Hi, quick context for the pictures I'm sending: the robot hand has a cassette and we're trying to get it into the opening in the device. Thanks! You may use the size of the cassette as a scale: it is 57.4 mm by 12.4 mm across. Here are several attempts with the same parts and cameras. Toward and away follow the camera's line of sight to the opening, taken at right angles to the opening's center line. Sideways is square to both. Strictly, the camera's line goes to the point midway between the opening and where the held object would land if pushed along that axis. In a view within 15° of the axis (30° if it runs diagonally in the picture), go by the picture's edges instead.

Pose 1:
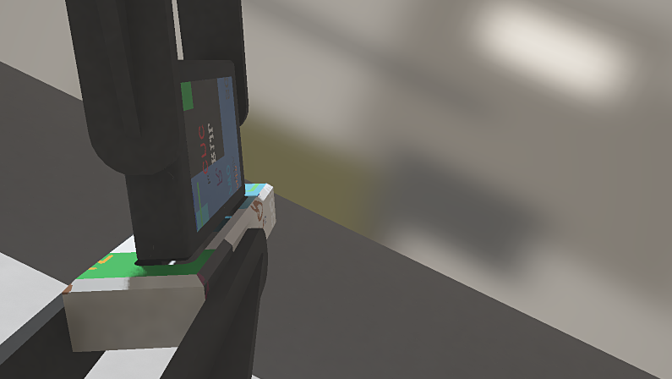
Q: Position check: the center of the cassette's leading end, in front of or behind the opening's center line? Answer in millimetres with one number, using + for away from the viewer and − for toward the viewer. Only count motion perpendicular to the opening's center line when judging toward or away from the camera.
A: 0.0
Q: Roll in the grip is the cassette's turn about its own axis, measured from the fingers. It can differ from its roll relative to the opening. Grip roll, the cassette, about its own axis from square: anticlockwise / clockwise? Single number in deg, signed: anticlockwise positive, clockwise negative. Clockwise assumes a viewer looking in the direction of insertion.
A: 0
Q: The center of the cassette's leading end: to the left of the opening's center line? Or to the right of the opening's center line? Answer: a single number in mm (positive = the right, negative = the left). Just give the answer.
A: 0.0
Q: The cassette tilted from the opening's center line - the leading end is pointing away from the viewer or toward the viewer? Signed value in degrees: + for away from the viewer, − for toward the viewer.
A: 0
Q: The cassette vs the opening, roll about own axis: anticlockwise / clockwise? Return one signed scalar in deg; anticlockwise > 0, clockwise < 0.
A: 0
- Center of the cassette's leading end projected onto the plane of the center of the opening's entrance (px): (202, 223)

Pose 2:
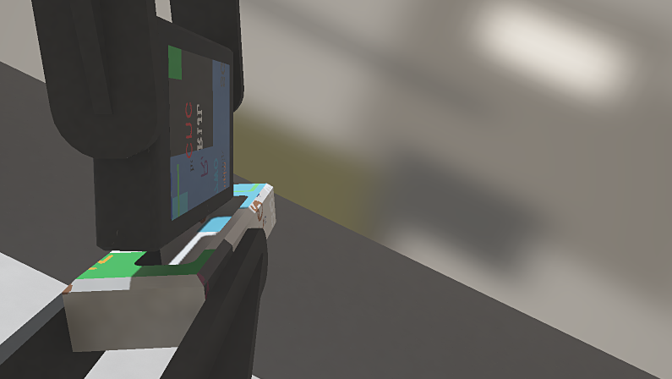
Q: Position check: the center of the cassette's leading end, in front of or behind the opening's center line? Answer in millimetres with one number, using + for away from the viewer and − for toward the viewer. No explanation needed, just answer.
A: -15.2
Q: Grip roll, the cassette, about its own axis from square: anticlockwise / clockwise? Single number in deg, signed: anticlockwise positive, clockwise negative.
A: 0
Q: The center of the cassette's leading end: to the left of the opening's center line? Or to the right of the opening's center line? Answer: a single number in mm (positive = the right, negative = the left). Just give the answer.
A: -5.2
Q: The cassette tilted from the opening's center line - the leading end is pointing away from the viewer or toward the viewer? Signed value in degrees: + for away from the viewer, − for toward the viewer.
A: -4
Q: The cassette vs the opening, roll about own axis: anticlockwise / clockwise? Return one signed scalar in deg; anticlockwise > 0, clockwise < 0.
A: 0
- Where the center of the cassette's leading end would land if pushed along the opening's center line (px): (183, 243)

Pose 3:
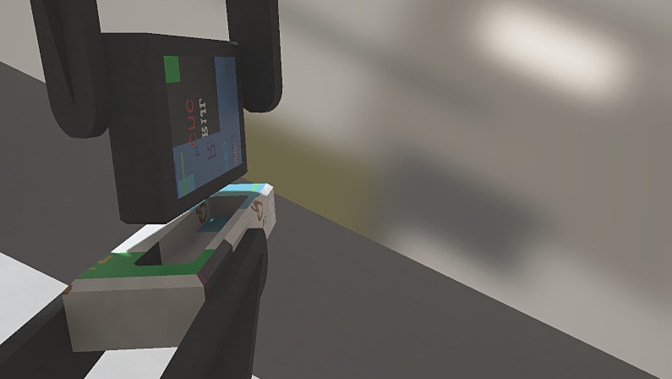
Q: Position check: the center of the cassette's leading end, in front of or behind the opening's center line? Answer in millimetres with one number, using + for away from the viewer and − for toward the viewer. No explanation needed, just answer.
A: 9.6
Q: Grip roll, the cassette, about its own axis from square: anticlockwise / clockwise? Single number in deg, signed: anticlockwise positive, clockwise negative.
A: 25
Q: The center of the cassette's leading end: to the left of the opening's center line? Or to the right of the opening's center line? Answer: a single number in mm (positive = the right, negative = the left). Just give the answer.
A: -0.9
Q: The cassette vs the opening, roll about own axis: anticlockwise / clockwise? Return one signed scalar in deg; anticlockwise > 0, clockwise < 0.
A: -7
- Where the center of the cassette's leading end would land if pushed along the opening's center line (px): (197, 214)

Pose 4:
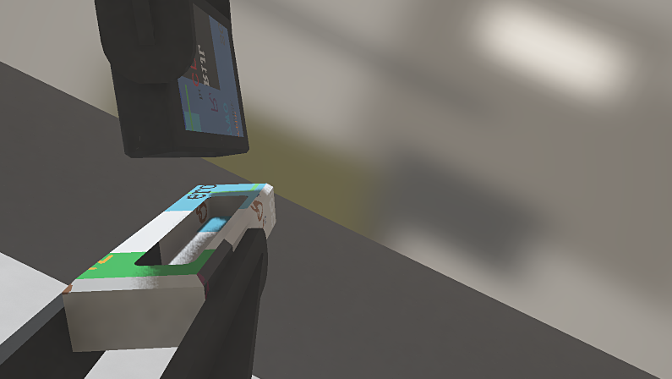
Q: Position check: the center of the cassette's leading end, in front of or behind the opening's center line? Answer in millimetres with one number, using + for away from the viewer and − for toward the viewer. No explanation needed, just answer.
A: 2.1
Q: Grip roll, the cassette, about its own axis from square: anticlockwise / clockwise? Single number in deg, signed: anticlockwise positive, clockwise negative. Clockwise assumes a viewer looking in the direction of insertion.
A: -9
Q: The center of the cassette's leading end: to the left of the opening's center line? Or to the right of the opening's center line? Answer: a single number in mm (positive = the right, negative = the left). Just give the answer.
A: 1.4
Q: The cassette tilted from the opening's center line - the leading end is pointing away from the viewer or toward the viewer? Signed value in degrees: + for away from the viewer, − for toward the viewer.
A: -13
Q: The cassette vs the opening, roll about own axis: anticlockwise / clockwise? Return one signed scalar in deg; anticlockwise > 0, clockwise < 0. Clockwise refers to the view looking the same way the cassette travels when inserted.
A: -3
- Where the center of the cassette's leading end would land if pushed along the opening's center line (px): (207, 220)

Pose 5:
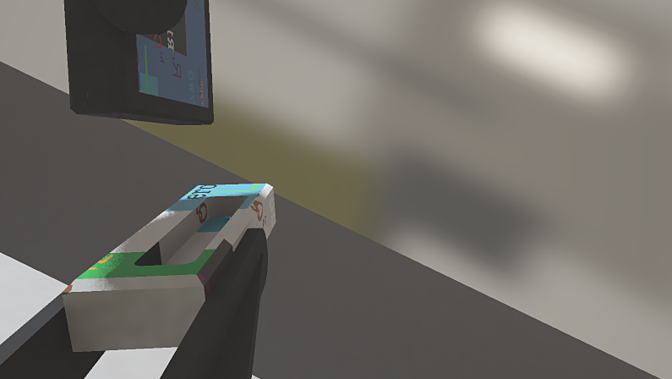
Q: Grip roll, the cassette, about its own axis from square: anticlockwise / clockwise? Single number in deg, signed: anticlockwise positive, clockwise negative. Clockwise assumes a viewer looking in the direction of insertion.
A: -22
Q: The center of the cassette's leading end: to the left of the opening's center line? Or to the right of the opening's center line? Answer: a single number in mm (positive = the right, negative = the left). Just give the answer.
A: -8.3
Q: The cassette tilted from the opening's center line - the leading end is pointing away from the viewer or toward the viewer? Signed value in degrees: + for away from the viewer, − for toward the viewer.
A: -9
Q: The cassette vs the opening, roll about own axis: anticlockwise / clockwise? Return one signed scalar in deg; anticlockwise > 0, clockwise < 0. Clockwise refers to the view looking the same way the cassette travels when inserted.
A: -2
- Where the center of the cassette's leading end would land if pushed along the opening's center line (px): (170, 224)

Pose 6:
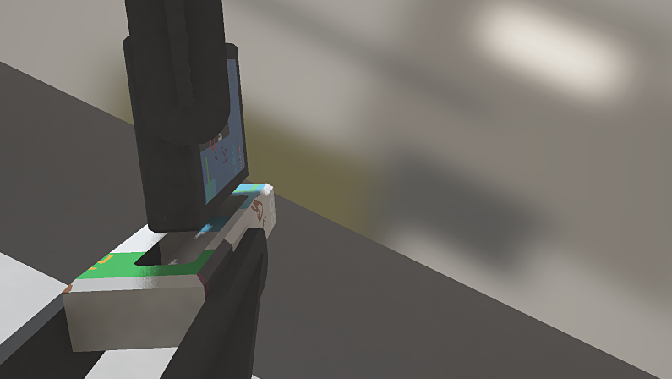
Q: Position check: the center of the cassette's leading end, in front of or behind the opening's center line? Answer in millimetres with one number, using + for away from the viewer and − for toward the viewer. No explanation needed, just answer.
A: 4.9
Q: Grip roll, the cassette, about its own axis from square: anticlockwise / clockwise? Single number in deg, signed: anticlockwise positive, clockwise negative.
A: -14
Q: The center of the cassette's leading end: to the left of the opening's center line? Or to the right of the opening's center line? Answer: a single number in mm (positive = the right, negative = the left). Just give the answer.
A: 2.3
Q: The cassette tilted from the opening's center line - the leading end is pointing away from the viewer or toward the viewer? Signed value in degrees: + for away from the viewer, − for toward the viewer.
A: 0
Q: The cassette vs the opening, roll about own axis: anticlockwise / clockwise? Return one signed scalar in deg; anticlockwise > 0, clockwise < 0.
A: 1
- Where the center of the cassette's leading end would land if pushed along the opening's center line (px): (210, 217)

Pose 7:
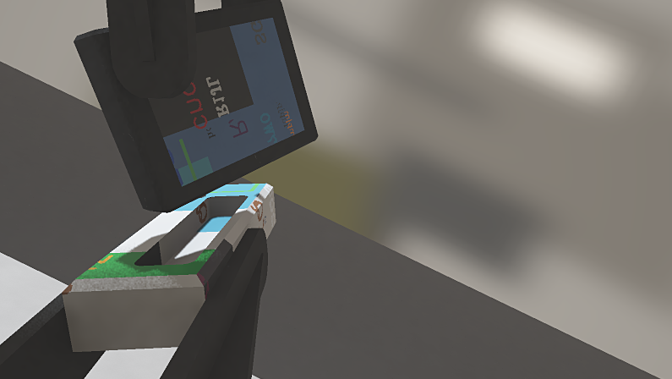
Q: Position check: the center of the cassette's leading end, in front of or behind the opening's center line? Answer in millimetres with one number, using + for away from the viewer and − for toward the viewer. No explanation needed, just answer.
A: 5.5
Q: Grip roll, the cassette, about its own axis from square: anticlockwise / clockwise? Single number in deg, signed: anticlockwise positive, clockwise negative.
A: -30
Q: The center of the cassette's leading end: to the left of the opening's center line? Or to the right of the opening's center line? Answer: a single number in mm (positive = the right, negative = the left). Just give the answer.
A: 12.4
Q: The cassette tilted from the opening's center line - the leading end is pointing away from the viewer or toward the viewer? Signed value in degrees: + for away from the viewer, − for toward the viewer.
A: 2
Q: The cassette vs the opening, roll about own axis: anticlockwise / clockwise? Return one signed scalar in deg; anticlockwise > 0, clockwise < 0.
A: -39
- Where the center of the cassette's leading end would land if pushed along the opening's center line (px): (246, 212)

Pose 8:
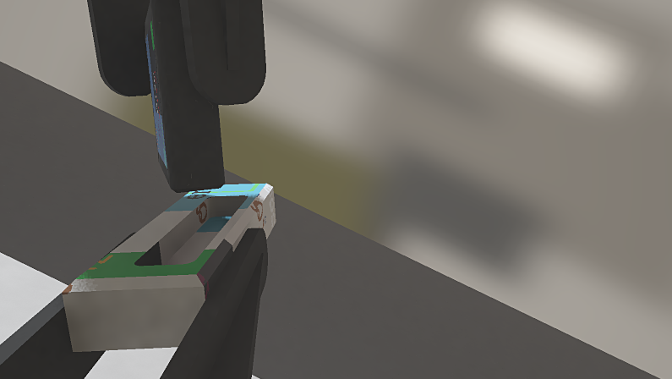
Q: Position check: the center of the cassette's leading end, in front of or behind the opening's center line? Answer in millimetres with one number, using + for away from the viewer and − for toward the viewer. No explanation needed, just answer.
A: 7.8
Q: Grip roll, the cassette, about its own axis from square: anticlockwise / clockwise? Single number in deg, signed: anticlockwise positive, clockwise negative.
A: -19
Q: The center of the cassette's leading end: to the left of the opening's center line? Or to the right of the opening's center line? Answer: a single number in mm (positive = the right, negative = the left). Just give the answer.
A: -2.4
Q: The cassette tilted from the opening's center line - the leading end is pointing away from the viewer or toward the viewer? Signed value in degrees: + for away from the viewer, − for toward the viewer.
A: -3
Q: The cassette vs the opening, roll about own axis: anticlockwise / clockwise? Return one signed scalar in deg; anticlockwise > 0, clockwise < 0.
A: 24
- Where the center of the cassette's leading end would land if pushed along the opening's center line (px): (192, 217)
